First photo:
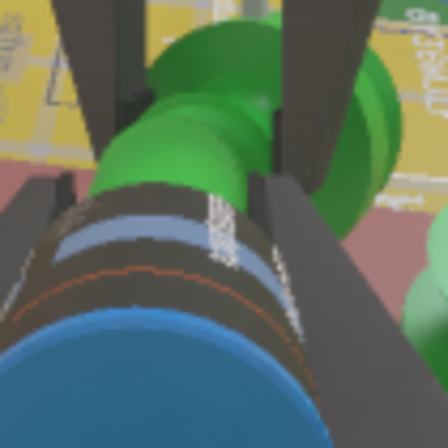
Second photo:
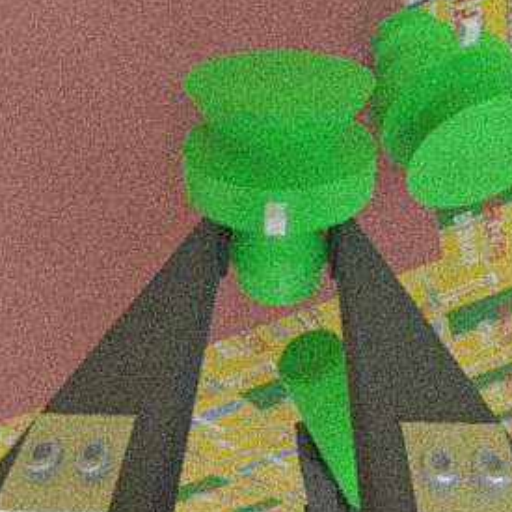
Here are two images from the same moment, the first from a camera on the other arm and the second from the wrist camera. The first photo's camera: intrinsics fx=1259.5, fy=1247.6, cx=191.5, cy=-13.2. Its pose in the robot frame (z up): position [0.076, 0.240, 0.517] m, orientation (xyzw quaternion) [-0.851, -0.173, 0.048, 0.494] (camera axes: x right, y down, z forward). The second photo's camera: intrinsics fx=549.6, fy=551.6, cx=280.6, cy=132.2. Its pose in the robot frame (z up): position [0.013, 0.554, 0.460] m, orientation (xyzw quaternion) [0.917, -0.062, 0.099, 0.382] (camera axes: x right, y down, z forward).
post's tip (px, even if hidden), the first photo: (167, 186)
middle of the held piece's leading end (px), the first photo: (176, 189)
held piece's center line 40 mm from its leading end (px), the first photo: (256, 141)
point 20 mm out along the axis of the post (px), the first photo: (169, 159)
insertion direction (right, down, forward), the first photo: [0.00, 0.07, -1.00]
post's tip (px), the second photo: (307, 353)
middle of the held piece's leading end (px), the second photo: (279, 275)
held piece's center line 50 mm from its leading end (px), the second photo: (279, 124)
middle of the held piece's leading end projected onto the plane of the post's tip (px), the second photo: (310, 336)
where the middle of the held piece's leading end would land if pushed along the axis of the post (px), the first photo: (174, 227)
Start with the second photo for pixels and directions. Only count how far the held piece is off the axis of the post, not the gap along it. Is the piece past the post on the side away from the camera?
Yes
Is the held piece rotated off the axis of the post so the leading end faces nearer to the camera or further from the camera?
further
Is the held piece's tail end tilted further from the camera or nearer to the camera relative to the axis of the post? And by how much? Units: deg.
nearer, 10 degrees
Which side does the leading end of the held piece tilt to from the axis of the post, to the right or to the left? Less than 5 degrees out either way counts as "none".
left
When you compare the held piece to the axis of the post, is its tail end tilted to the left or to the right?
right
